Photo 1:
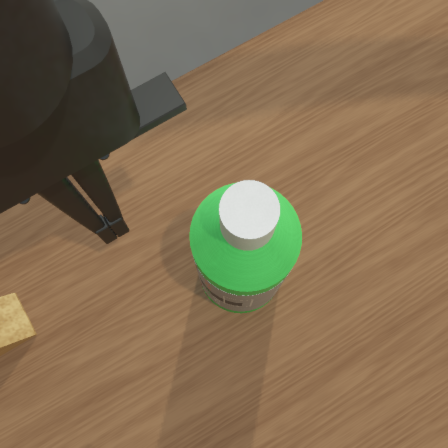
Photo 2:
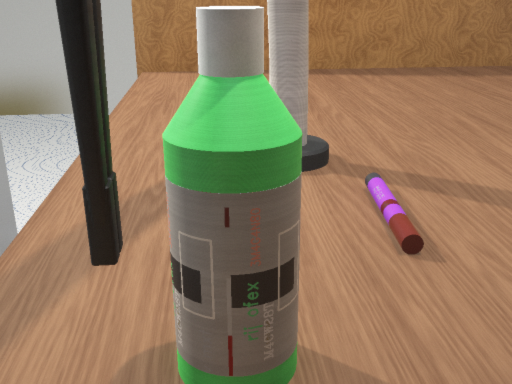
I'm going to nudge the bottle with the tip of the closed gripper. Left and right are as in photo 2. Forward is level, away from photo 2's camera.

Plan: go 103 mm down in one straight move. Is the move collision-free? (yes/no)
no
